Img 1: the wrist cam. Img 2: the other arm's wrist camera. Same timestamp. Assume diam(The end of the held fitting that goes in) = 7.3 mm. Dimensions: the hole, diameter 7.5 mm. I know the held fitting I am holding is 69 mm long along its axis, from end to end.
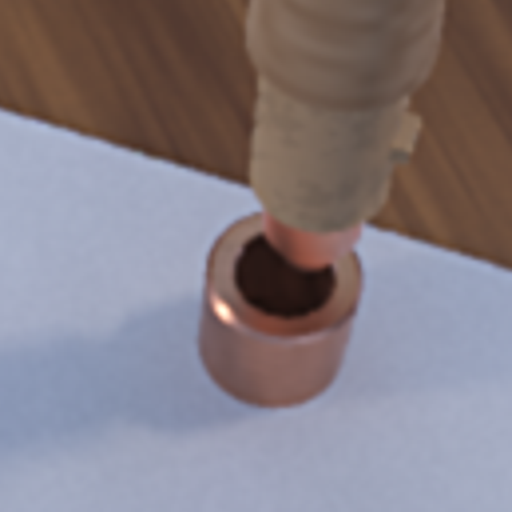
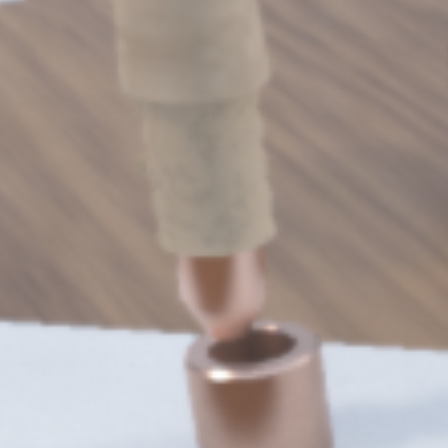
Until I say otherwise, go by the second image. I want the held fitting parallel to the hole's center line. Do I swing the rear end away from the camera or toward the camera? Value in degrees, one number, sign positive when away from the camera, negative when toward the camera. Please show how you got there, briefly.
Bottom at (230, 331)
20 mm back along its center line: (200, 111)
If it were straight, that would be at (194, 109)
The difference has a component of 2.7 px toward the camera
At about 3.79 px/mm, that's 2.7 / 3.79 = 0.7 mm
Its rear end leans asin(0.7 / 20) = 2° that way, so its bottom points away from the camera
Answer: +2

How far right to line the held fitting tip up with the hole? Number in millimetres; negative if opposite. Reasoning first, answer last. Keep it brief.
Bottom at (230, 331), hole at (251, 346)
Gap along the axis ≈ 1.8 mm
Pushed straight in, it lands at (233, 350)
Its miss has a component of 18.6 px left
Scale that way ≈ 11.86 px/mm
Offset = 18.6 / 11.86 = 1.6 mm
Answer: +1.6

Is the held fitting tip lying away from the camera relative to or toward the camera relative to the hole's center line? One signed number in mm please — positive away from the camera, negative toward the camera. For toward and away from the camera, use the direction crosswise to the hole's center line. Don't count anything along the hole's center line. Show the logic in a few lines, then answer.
The second image: bottom at (230, 331), hole at (251, 346)
The first image: bottom at (307, 252), hole at (285, 273)
Let g be the gap along the axis, d the offset away from the second image's camera, and s the offset to the right in the second image
s ≈ -1.6 mm
In the second image it looks 1.5 mm out along the axis: 0.92 g + 0.39 d = 1.5
In the first image it looks 1.8 mm out along the axis: 0.55 g - 0.79 d - 0.28 s = 1.8
Solving: g = 1.8 mm, d = -0.4 mm
Answer: -0.4

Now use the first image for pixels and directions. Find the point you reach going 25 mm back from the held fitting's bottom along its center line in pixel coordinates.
(345, 11)

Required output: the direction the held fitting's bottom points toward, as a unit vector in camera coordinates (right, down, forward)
[-0.01, 0.46, 0.89]

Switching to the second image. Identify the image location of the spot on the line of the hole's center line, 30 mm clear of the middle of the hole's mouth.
(198, 8)

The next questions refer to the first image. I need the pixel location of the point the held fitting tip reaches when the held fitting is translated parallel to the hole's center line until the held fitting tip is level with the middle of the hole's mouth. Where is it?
(304, 266)

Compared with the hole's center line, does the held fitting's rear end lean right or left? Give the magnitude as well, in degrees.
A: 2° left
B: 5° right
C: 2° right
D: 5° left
A

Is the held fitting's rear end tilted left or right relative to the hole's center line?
Left
